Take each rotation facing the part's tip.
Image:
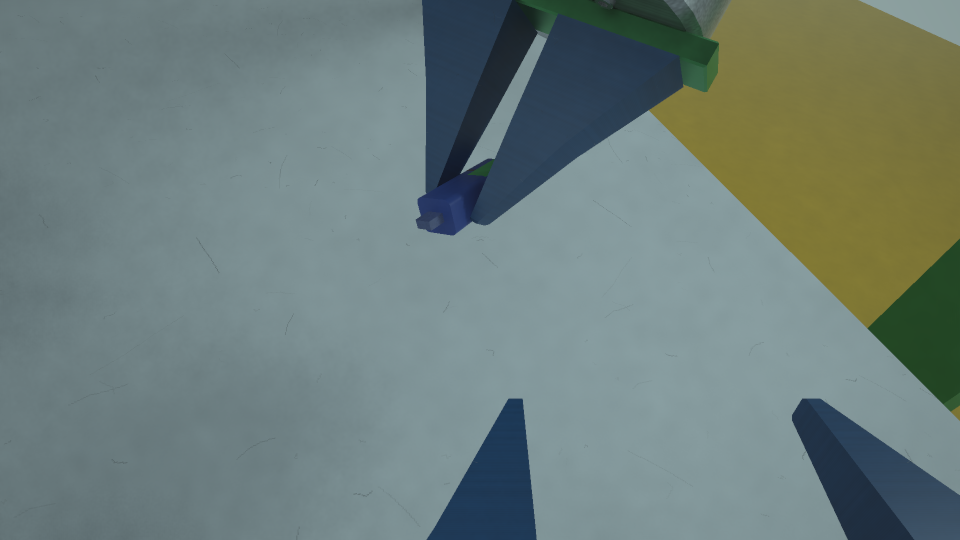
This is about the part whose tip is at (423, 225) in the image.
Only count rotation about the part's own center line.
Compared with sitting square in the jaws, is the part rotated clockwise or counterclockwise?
counterclockwise

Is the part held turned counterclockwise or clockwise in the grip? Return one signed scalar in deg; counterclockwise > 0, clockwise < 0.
23
